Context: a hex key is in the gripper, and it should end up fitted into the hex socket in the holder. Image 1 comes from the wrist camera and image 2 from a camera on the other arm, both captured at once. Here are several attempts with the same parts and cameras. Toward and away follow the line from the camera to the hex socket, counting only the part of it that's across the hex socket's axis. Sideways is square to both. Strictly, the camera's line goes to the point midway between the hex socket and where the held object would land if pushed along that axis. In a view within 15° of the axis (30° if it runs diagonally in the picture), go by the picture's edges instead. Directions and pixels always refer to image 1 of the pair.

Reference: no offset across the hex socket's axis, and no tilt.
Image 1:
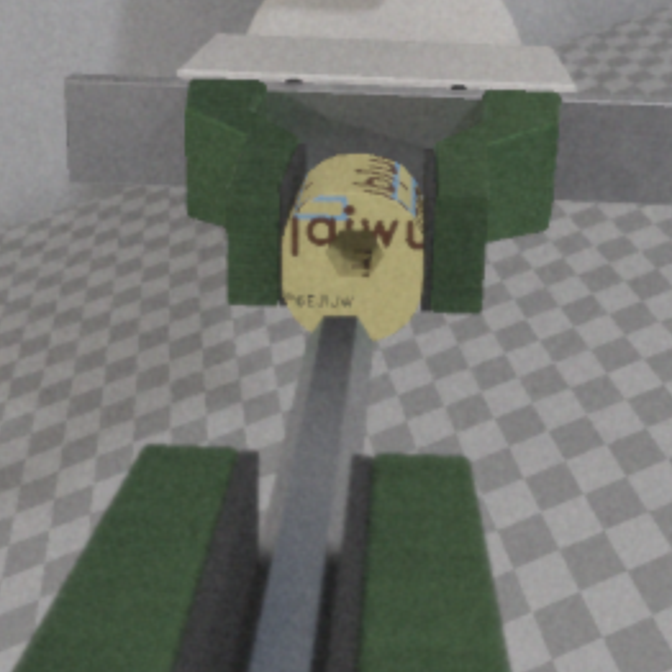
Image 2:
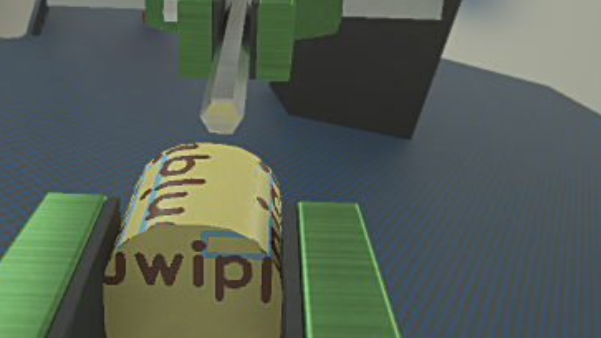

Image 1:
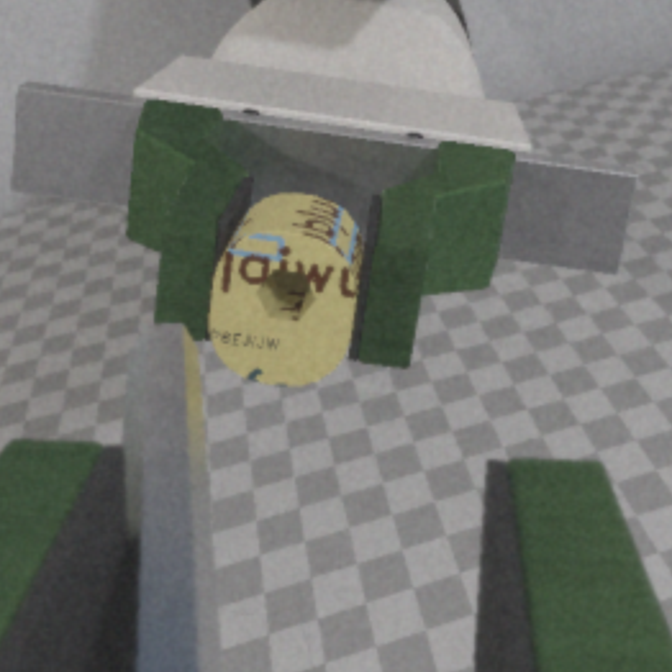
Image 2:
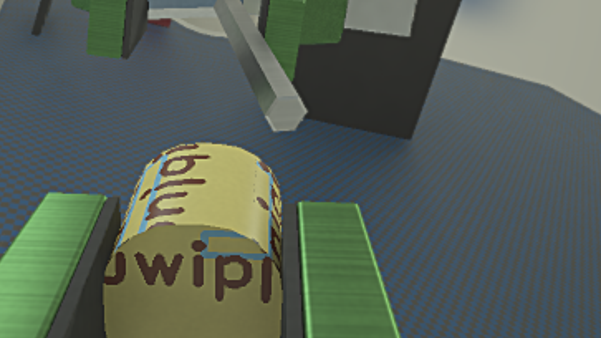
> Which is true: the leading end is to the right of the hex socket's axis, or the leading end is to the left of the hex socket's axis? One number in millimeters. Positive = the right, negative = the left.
-12
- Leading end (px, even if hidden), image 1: [163, 348]

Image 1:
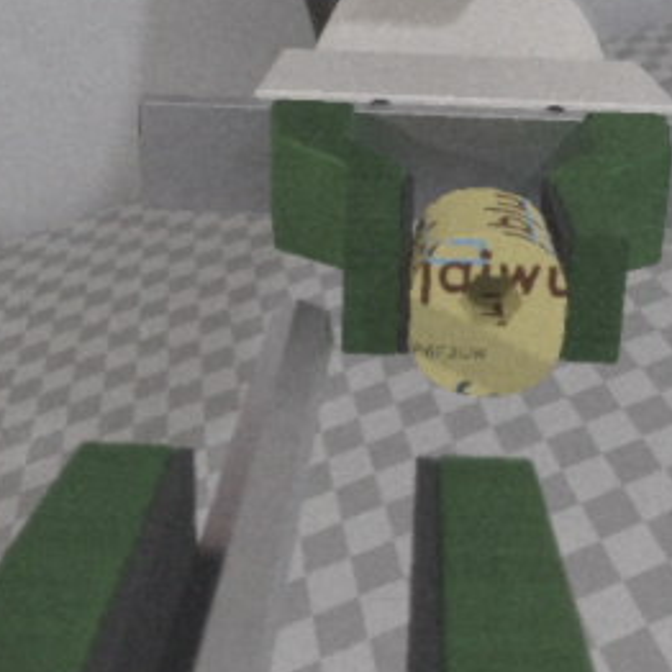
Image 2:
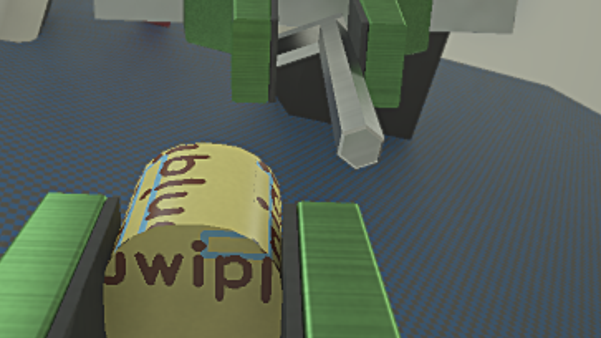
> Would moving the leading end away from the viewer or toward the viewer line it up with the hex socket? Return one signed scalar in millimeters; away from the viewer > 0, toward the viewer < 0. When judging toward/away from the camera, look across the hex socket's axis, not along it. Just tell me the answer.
2
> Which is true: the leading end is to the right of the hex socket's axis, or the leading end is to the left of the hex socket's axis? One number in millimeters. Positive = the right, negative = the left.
-23
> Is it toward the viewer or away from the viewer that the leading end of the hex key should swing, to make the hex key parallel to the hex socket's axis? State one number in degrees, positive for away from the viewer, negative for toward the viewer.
3
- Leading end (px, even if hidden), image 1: [302, 325]

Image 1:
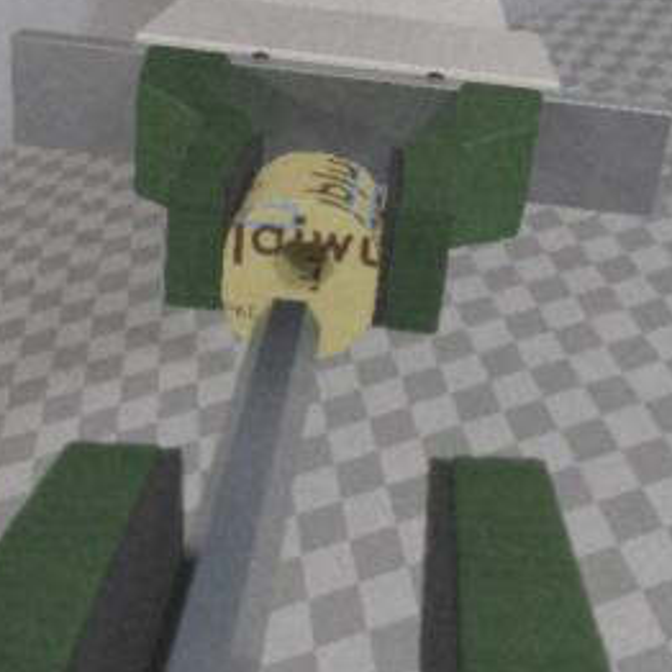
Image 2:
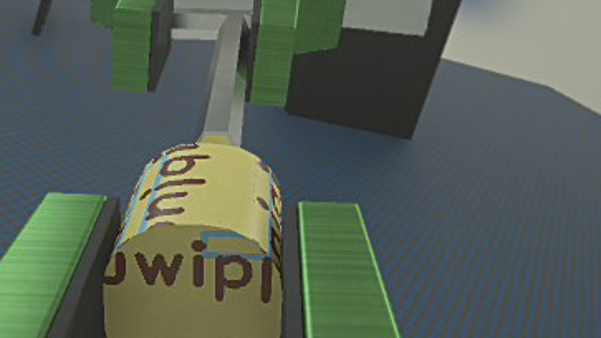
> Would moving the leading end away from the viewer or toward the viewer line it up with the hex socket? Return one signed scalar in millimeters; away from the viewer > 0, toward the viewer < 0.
0
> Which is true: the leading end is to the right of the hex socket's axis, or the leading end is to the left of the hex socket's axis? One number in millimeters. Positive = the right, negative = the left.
0
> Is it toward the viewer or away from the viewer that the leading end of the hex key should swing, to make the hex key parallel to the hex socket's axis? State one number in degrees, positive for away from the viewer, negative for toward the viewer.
0
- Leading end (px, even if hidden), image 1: [288, 322]

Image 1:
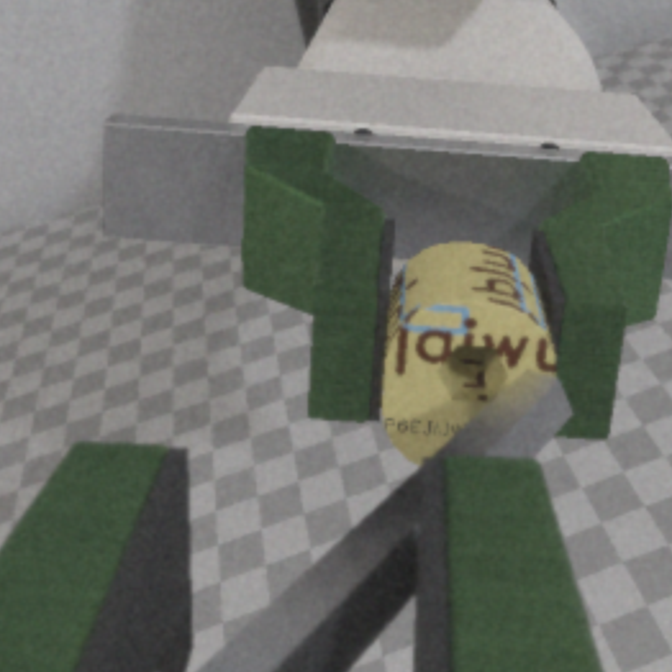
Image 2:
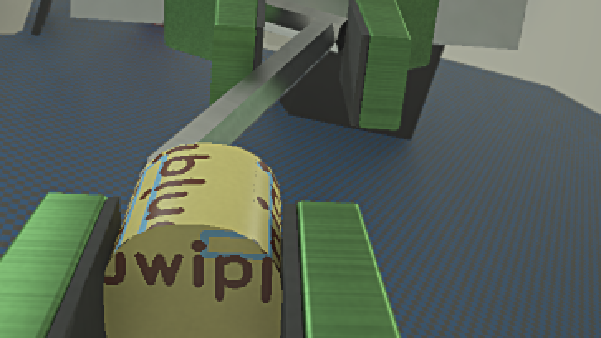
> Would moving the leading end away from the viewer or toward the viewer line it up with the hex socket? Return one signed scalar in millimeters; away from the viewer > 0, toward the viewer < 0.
-2
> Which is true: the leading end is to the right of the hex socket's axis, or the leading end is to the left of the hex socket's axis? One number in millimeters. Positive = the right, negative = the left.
7
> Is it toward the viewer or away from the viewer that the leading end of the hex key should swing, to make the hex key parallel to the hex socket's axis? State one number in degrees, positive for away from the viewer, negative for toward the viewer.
-14
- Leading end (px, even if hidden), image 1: [541, 400]
